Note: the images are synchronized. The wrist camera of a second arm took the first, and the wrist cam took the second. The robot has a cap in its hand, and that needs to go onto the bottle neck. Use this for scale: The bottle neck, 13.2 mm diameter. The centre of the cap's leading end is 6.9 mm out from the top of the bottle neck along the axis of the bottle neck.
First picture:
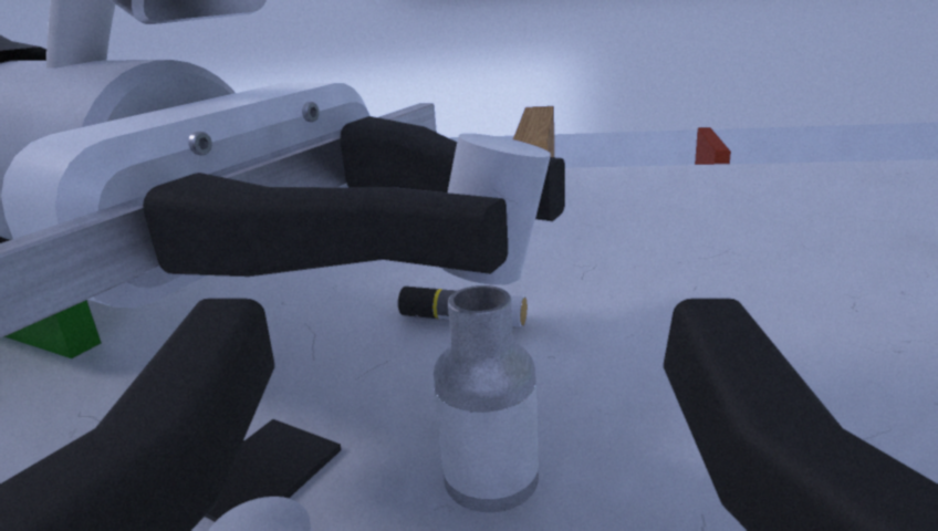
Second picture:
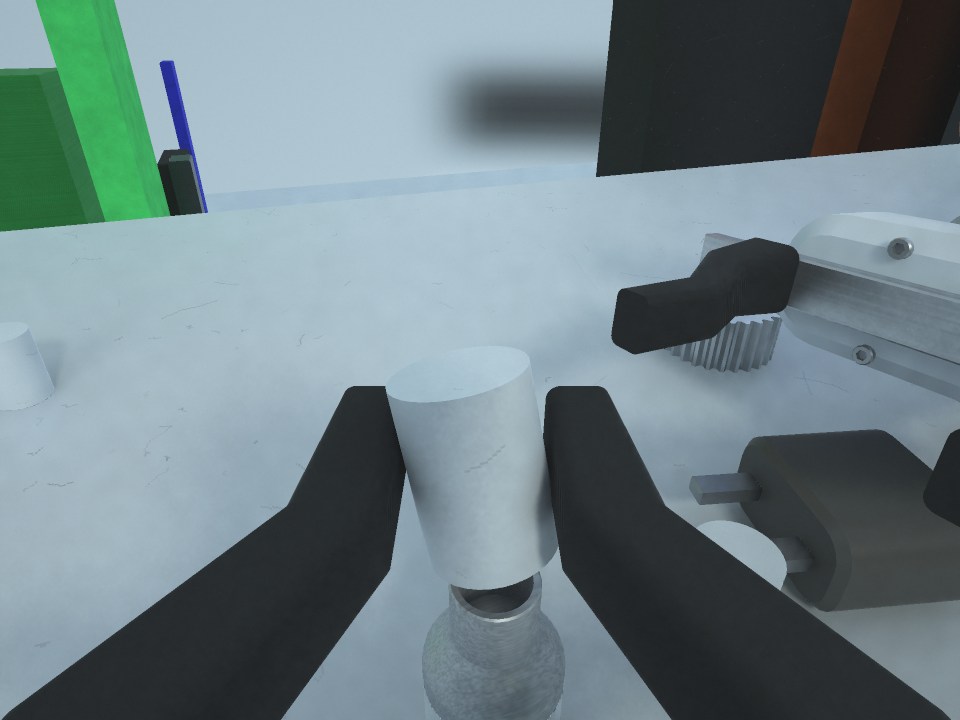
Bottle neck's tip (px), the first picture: (479, 298)
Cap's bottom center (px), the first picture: (478, 267)
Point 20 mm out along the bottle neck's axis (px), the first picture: (473, 206)
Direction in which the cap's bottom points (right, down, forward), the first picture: [-0.19, 0.92, 0.33]
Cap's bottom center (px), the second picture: (494, 544)
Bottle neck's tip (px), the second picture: (495, 579)
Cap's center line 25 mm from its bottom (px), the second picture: (457, 373)
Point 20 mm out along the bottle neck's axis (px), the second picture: (497, 469)
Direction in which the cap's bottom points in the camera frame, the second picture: [0.19, 0.93, 0.31]
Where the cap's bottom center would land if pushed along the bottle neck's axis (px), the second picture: (493, 579)
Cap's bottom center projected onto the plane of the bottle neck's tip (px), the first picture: (480, 298)

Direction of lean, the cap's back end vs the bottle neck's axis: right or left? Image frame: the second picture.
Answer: Left

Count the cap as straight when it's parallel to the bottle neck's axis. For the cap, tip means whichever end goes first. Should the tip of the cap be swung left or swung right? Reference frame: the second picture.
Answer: It should be swung left.

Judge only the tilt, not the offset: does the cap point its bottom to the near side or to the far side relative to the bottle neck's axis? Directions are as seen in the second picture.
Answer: Near side

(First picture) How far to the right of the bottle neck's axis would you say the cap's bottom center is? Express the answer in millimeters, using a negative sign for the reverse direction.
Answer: 0.2
